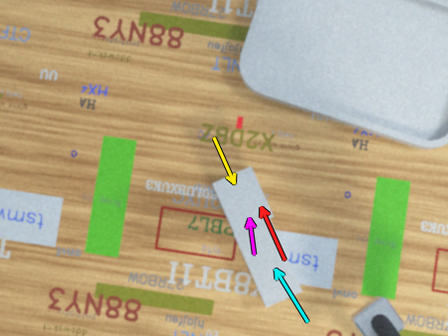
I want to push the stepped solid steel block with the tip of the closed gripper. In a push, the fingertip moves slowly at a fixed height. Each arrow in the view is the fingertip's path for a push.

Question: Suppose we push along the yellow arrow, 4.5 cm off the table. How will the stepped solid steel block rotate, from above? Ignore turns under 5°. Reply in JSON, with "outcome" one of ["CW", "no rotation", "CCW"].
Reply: {"outcome": "no rotation"}
